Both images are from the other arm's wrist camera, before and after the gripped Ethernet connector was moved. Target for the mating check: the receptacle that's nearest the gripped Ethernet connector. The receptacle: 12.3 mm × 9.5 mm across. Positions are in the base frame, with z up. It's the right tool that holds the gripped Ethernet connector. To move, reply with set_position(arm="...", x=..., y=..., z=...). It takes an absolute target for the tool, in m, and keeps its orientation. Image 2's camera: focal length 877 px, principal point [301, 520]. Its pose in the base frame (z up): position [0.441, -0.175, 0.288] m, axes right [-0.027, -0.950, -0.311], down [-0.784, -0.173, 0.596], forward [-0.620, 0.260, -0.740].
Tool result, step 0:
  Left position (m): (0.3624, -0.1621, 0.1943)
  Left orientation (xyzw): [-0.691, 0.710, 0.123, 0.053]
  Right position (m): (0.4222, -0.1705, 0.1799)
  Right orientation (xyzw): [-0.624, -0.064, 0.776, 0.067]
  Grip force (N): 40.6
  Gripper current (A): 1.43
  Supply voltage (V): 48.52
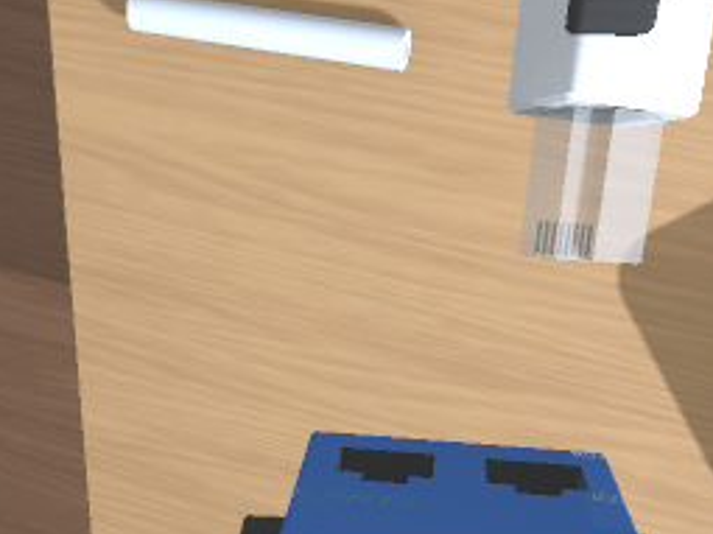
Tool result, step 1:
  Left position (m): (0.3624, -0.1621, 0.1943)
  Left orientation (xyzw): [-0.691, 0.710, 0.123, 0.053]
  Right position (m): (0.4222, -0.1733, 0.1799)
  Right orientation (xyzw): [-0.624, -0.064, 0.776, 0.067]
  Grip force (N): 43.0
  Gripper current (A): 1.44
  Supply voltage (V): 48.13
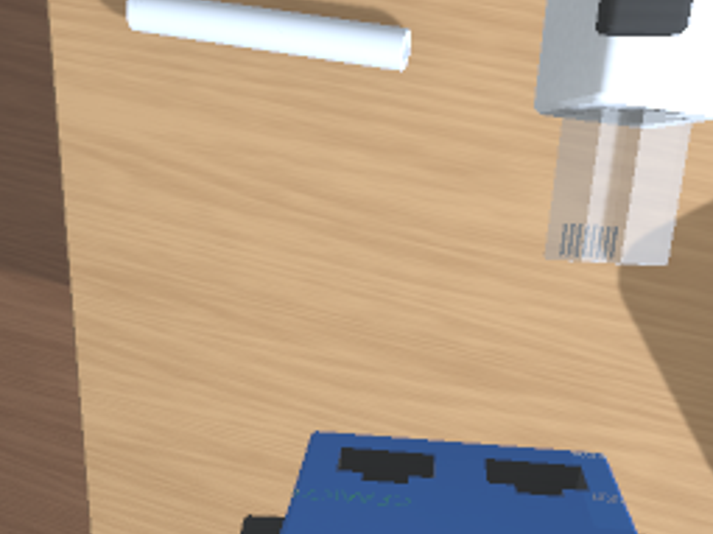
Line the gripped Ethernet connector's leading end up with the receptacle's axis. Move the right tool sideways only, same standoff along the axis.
set_position(arm="right", x=0.4223, y=-0.1698, z=0.1805)
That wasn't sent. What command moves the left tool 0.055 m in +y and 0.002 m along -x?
set_position(arm="left", x=0.3604, y=-0.1071, z=0.1943)
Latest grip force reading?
43.0 N
